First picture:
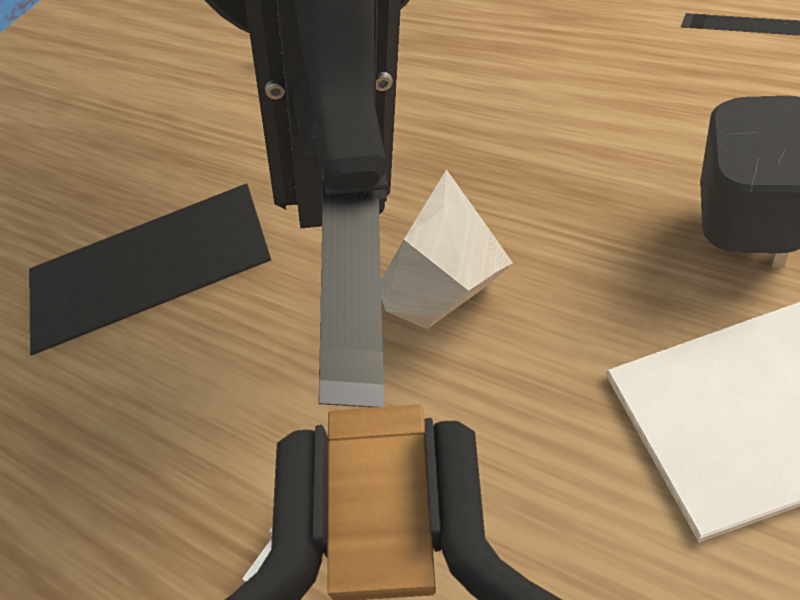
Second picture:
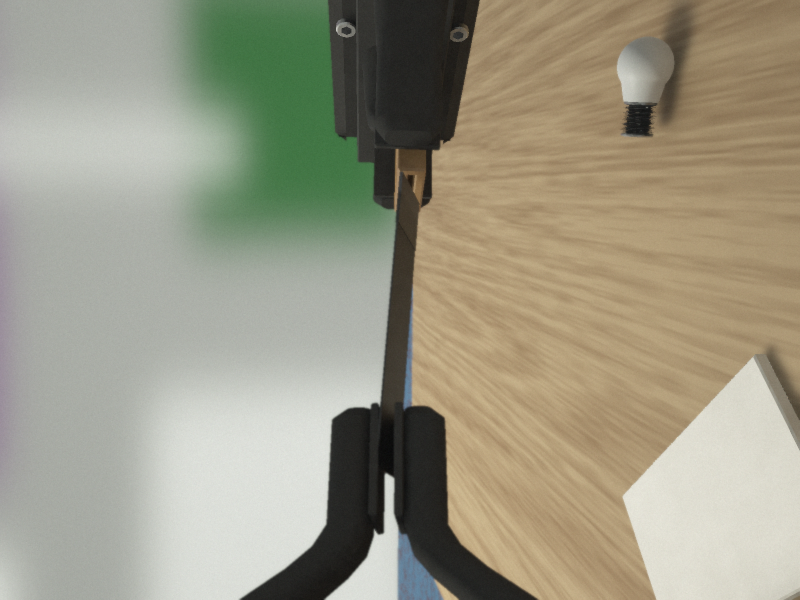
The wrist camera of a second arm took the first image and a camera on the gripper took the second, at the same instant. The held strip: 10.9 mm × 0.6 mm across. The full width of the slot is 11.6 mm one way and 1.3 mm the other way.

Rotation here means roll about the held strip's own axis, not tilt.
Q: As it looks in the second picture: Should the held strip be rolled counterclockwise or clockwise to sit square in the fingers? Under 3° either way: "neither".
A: Clockwise
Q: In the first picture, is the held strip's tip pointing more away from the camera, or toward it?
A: Toward
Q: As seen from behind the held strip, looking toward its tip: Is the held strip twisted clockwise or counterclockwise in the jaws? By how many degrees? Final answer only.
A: 12.4° counterclockwise
